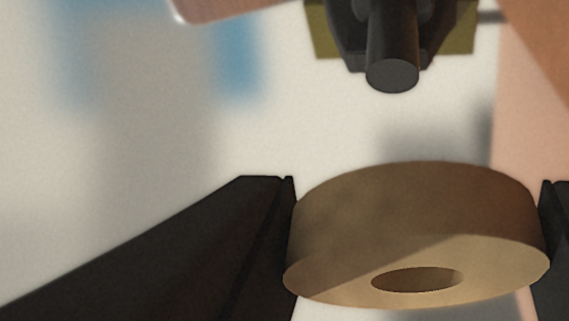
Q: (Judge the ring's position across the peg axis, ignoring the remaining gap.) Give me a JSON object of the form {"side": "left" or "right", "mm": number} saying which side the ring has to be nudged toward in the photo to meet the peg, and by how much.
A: {"side": "left", "mm": 3}
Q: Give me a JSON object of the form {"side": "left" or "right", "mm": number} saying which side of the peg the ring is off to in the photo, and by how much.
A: {"side": "right", "mm": 3}
